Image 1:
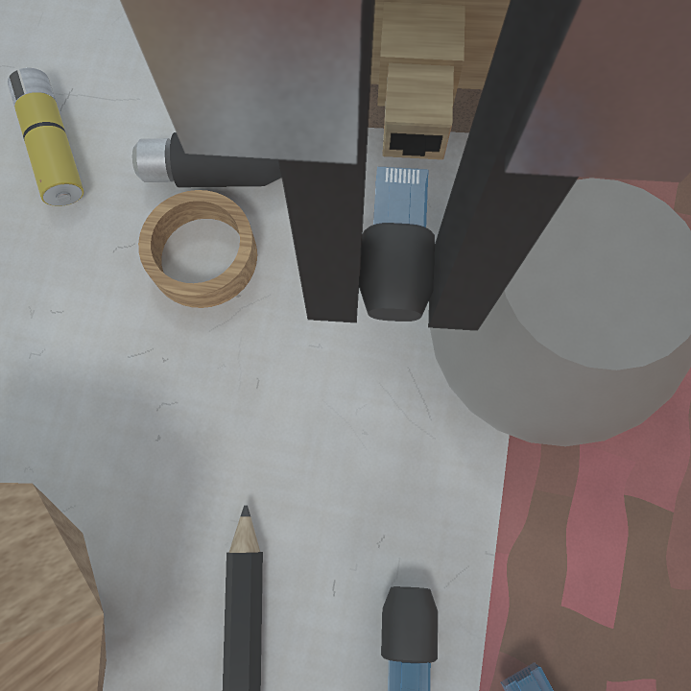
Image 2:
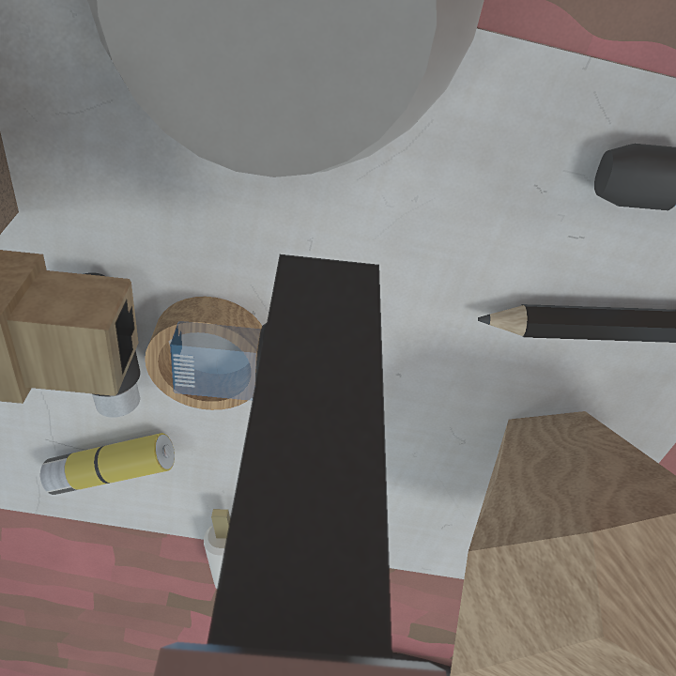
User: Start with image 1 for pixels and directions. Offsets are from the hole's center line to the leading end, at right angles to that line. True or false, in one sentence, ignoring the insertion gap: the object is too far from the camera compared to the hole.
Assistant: False, it is not too far from the camera.
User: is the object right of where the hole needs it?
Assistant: no
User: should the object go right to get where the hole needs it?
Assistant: yes
